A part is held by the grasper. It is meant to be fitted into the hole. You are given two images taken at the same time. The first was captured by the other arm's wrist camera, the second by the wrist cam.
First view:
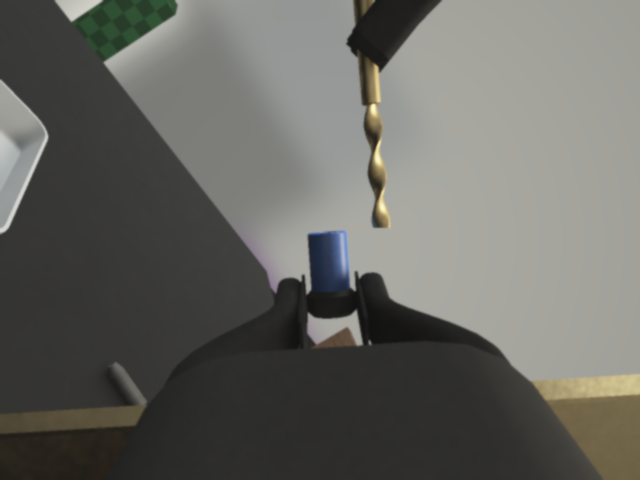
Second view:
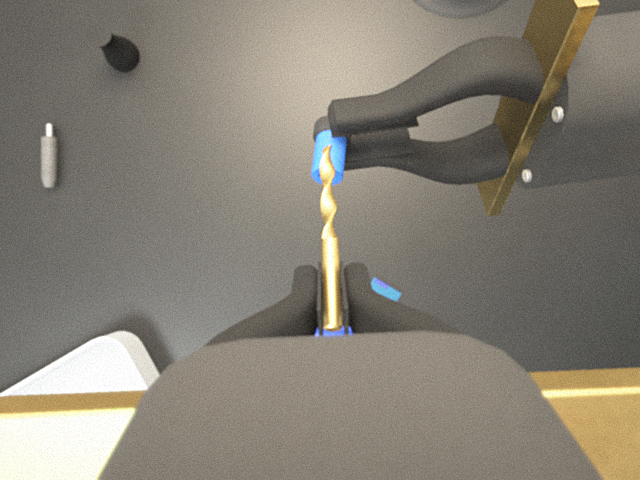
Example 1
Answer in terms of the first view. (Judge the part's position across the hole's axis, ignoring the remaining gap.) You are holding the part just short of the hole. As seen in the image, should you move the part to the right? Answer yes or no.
No
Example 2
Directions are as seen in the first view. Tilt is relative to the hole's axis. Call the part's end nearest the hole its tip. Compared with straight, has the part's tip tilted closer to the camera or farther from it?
Farther from the camera.
